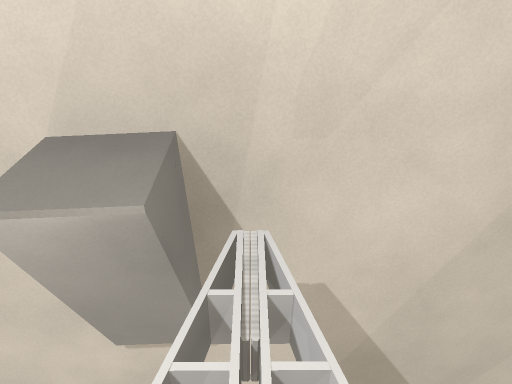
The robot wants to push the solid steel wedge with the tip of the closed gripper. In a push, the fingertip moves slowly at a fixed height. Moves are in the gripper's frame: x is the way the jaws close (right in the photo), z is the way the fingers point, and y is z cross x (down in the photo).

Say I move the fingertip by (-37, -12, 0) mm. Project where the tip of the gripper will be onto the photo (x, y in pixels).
(113, 216)

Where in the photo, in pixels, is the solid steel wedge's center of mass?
(122, 249)

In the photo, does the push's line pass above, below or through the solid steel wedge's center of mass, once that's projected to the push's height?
Above it

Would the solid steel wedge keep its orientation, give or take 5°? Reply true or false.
false
